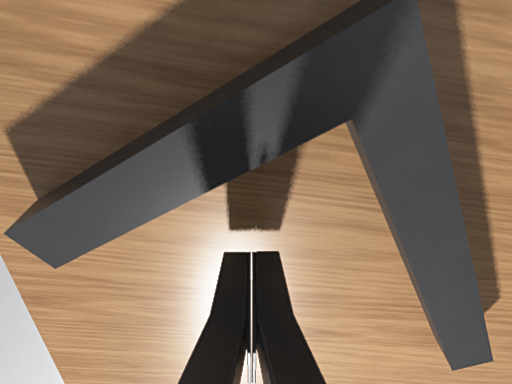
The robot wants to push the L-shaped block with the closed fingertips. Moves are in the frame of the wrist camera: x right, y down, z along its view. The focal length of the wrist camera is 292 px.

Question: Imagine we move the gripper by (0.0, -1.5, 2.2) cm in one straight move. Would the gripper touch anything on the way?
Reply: Yes
